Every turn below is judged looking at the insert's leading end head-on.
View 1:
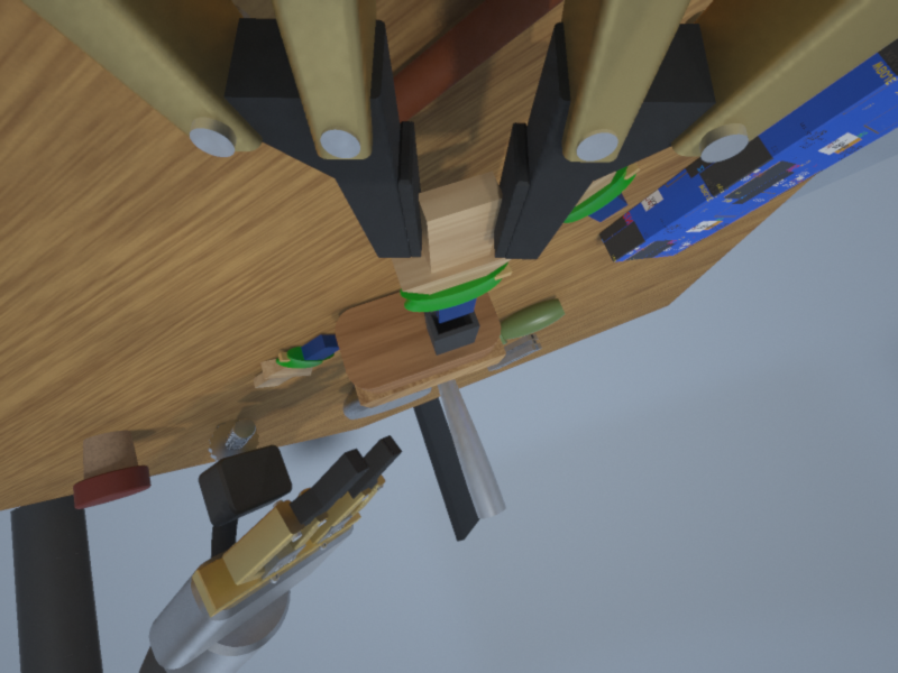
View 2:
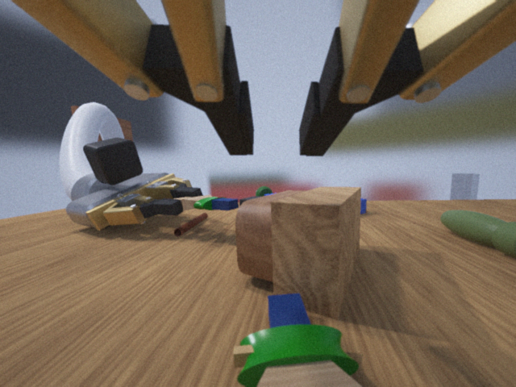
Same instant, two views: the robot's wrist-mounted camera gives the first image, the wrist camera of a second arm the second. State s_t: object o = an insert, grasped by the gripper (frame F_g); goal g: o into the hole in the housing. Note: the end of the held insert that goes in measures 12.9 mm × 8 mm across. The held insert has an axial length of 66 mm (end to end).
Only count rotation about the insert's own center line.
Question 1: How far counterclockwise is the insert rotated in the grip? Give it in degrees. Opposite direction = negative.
-20.0

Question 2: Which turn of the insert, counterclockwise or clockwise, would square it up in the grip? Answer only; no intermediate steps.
counterclockwise

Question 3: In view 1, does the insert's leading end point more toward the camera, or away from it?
away
